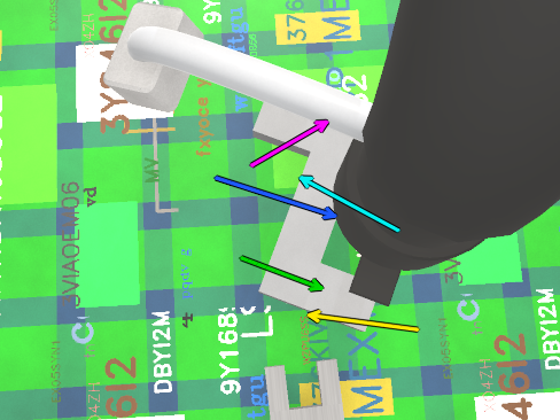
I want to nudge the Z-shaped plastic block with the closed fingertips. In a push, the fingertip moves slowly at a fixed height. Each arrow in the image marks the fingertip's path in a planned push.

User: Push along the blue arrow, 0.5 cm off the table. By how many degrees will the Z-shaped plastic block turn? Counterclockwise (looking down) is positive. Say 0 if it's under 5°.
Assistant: 0
